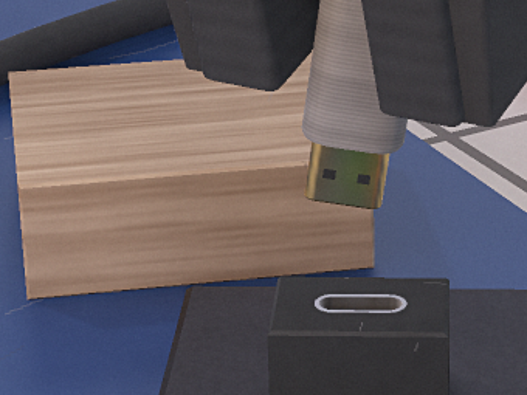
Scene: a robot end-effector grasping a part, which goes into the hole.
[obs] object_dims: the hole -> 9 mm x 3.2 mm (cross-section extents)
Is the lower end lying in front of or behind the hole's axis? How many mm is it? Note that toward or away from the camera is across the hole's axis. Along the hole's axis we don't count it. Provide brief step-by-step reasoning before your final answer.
Lower end at [342, 201], hole at [360, 303]
Gap along the axis ≈ 11.7 mm
Pushed straight in, it lands at [344, 299]
Its miss has a component of 4.7 px away from the viewer
Scale that way ≈ 4.32 px/mm
Offset = 4.7 / 4.32 = 1.1 mm
Answer: 1.1 mm behind
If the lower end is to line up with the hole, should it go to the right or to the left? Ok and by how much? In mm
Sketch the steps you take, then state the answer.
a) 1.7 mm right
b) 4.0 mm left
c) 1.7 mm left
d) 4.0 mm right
Lower end at [342, 201], hole at [360, 303]
Gap along the axis ≈ 11.7 mm
Pushed straight in, it lands at [344, 299]
Its miss has a component of 16.2 px to the left
Scale that way ≈ 9.27 px/mm
Offset = 16.2 / 9.27 = 1.7 mm
Answer: a
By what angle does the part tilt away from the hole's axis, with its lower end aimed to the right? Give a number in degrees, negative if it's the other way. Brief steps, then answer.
Lower end at [342, 201]
10 mm back along its center line: [356, 113]
If it were straight, that would be at [340, 115]
The difference has a component of 15.3 px to the right
At about 9.58 px/mm, that's 15.3 / 9.58 = 1.6 mm
Its upper end leans asin(1.6 / 10) = 9° that way, so its lower end points to the left
Answer: -9
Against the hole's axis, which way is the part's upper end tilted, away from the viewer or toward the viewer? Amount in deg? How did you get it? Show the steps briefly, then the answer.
Lower end at [342, 201]
10 mm back along its center line: [356, 113]
If it were straight, that would be at [340, 115]
The difference has a component of 2.6 px away from the viewer
At about 3.75 px/mm, that's 2.6 / 3.75 = 0.7 mm
Its upper end leans asin(0.7 / 10) = 4° that way, so its lower end points toward the viewer
Answer: 4 degrees away
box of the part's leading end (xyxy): [304, 193, 380, 210]
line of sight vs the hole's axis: 62 degrees
